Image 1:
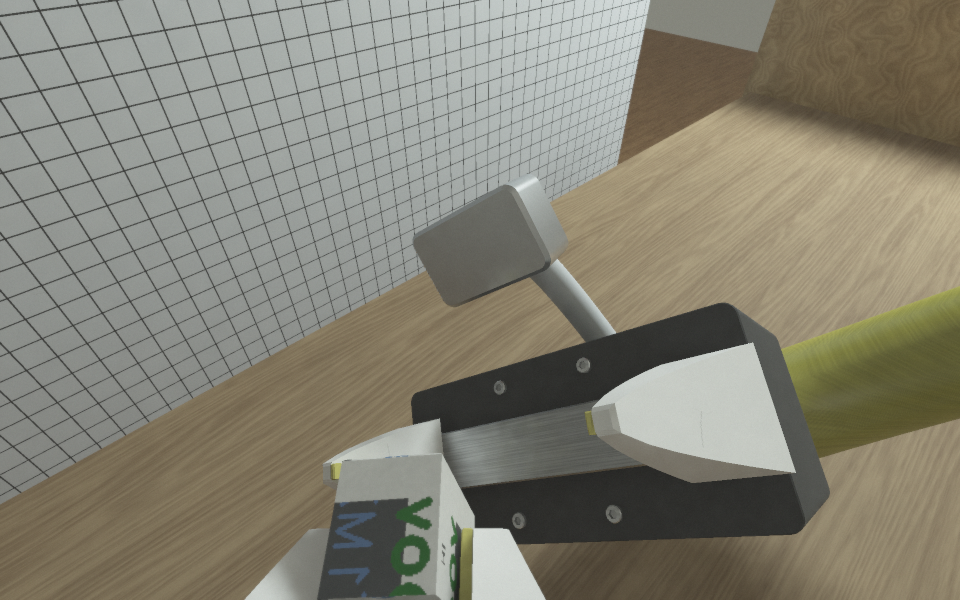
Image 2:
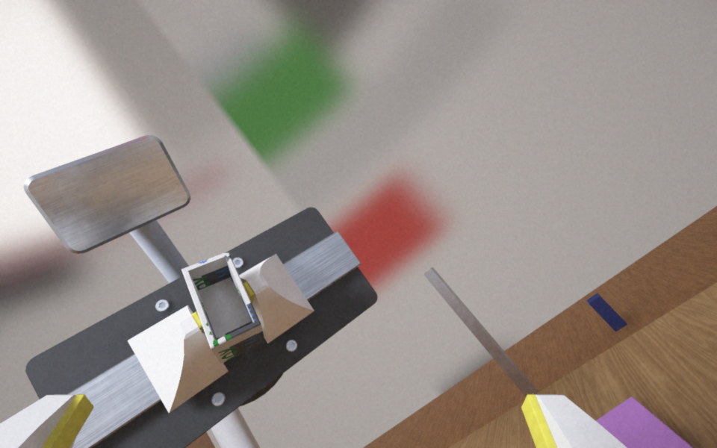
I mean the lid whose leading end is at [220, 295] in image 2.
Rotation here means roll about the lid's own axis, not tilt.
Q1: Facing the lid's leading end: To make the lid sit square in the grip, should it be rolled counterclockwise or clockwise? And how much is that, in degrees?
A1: counterclockwise, 9 degrees
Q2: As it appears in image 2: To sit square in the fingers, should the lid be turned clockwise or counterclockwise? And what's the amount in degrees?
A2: counterclockwise, 9 degrees
